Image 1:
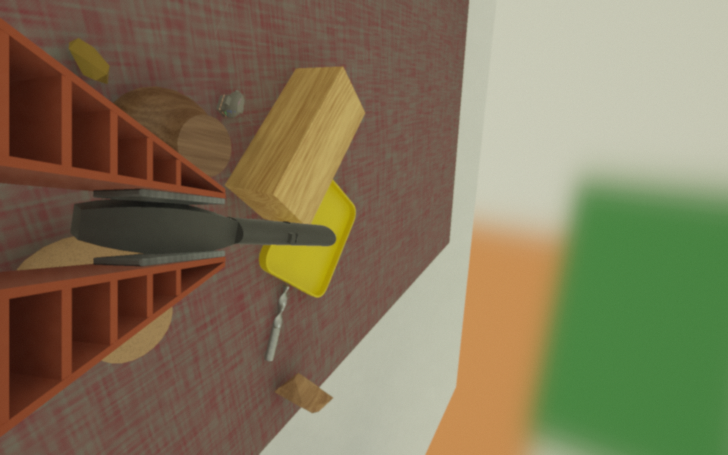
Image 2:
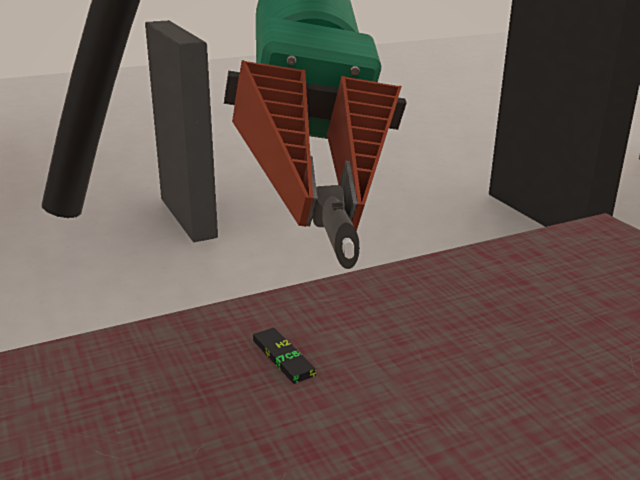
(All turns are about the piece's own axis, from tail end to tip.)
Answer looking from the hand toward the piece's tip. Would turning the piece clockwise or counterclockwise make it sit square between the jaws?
Counterclockwise

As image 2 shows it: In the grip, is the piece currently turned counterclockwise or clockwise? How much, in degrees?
Counterclockwise, 13°
